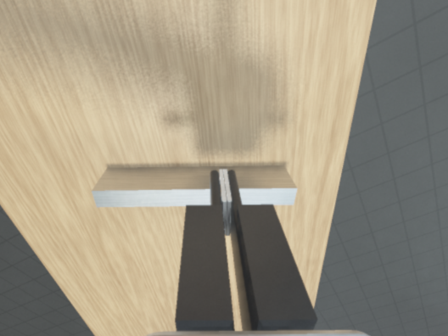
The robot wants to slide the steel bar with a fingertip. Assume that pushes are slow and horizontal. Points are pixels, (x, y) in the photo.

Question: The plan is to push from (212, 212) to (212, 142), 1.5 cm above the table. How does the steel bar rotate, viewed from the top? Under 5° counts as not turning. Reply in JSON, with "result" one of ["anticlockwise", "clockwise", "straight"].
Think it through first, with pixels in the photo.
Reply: In the photo, it goes mostly up.
The center of mass is at (195, 185).
The push's line passes right of the center of mass.
Pushing up, right of the center of mass, turns it counterclockwise.
Answer: {"result": "anticlockwise"}
